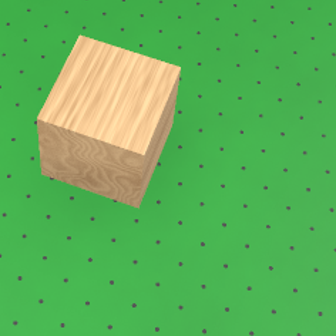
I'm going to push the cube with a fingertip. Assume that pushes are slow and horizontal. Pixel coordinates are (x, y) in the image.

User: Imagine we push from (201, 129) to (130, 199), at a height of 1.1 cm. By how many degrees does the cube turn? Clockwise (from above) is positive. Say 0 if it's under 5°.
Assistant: 19
